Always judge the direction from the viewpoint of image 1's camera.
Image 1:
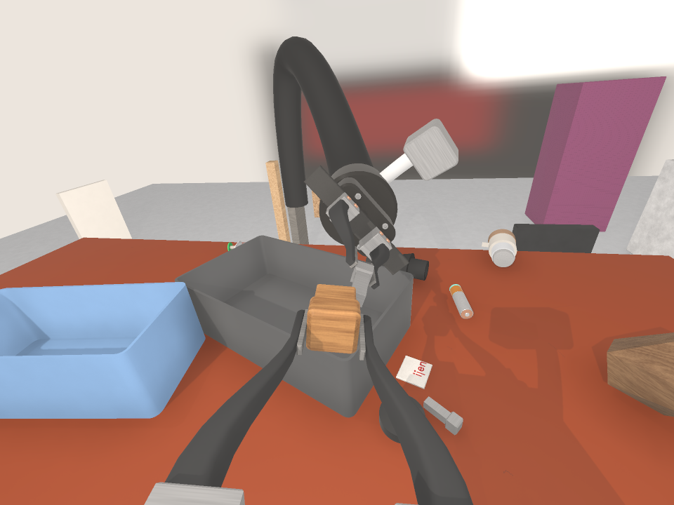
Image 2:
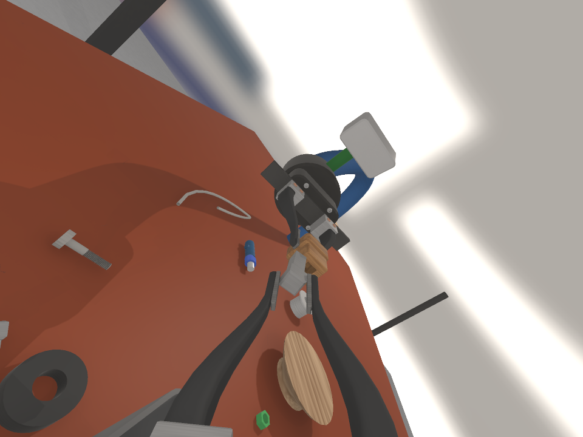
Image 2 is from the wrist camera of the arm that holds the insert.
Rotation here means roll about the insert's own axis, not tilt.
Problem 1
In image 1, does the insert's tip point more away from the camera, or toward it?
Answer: toward
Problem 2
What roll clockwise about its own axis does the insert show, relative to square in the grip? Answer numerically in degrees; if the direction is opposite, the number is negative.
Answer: -32
